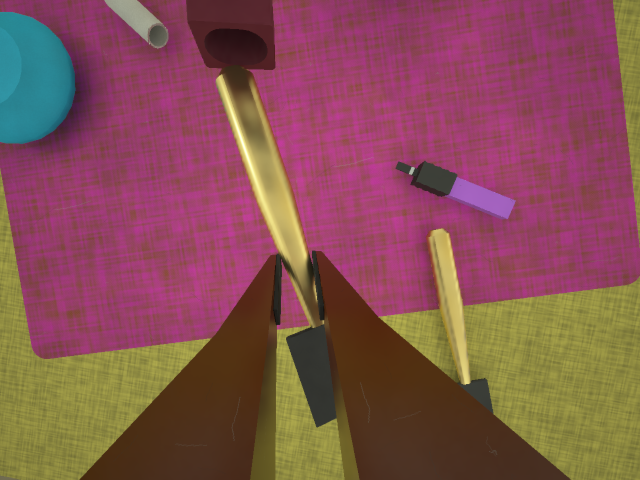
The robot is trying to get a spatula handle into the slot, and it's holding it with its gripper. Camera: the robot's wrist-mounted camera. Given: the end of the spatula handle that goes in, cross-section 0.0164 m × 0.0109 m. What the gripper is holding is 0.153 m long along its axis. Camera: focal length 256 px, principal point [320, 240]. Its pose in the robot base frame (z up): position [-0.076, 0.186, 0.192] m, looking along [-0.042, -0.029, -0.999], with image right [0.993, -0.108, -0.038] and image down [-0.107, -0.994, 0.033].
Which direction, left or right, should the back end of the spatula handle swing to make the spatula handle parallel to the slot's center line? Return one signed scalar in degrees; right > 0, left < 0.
-15

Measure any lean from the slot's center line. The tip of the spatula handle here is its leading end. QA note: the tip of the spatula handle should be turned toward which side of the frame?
Right

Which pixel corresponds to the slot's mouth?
[236, 48]

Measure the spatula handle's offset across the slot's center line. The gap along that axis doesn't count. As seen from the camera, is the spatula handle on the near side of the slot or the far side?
far

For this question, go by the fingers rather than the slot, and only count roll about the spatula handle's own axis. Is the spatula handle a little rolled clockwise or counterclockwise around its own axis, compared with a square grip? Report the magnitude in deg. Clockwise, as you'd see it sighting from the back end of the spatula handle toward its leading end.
clockwise, 6°

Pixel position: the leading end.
[231, 71]

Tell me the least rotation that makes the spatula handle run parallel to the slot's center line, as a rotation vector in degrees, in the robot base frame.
[-3, -1, -15]

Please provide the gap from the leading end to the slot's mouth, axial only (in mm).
3.5 mm

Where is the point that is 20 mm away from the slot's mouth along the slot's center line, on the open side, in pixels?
[240, 98]

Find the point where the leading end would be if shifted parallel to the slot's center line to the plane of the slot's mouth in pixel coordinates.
[231, 63]

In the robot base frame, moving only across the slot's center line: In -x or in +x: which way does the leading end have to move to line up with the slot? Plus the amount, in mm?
+x, 5.2 mm

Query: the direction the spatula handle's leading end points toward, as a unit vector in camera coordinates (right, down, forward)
[-0.32, -0.95, -0.02]

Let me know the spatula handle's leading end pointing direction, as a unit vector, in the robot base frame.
[-0.22, 0.98, 0.00]
